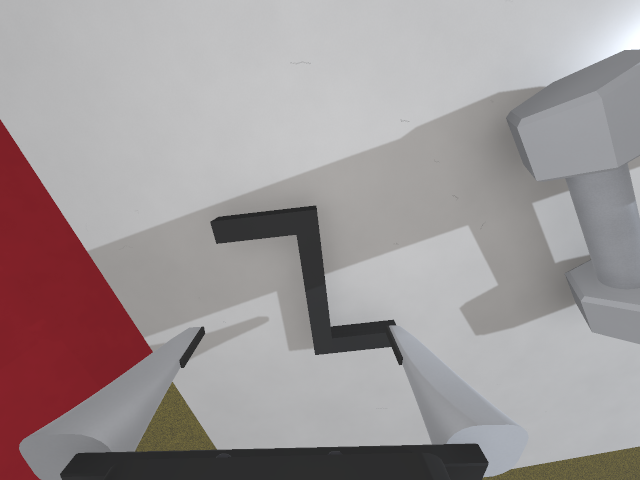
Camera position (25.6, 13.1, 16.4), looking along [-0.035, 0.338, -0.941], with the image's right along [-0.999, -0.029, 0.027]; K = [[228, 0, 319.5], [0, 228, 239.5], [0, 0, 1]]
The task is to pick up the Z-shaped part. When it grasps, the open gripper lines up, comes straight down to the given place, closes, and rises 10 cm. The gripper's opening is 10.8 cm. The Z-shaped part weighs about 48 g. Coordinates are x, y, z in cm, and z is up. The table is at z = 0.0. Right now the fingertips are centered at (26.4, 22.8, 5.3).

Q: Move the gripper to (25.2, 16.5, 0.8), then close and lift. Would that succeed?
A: No.
